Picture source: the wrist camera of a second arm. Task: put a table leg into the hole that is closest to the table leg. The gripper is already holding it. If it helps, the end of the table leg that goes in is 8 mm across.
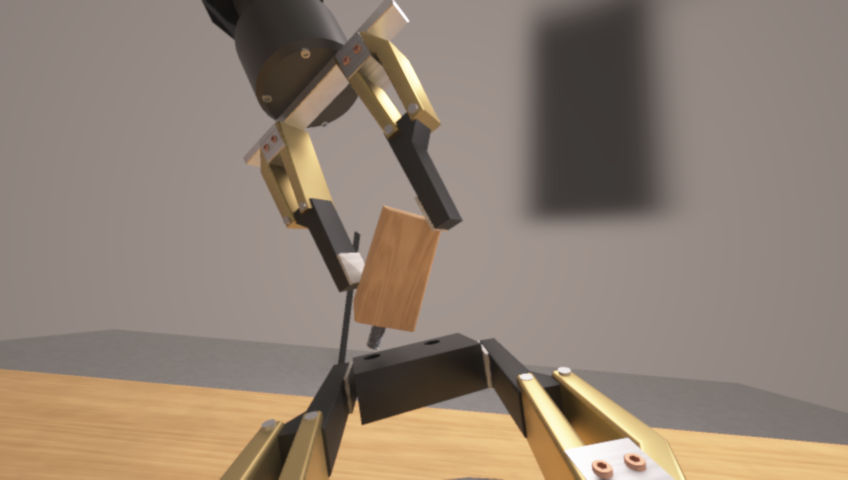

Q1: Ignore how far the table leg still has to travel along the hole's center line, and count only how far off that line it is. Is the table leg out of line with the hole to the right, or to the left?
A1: right
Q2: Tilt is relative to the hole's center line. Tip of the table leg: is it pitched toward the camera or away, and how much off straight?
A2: Away, 18.3°
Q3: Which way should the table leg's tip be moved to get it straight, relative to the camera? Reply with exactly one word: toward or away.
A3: toward
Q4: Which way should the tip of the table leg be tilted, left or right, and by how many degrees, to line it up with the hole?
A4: Right, 22.8 degrees
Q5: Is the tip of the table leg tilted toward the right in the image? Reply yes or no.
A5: no
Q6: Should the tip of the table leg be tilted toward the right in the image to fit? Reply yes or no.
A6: yes
